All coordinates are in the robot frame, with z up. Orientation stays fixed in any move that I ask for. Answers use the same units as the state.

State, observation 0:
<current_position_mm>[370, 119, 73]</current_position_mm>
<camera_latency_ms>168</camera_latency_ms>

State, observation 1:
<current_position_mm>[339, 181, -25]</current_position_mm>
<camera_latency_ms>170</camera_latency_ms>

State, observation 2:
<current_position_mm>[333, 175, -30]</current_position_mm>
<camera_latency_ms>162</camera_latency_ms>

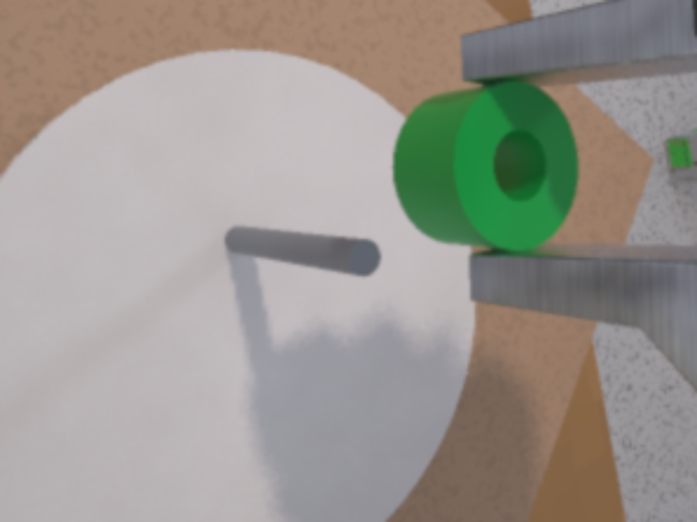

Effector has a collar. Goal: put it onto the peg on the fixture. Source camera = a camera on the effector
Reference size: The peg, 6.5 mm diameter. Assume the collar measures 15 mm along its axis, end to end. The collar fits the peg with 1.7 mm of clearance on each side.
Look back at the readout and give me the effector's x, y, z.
[333, 175, -30]
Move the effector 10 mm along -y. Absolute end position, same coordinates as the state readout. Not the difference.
[333, 165, -30]
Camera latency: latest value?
162 ms
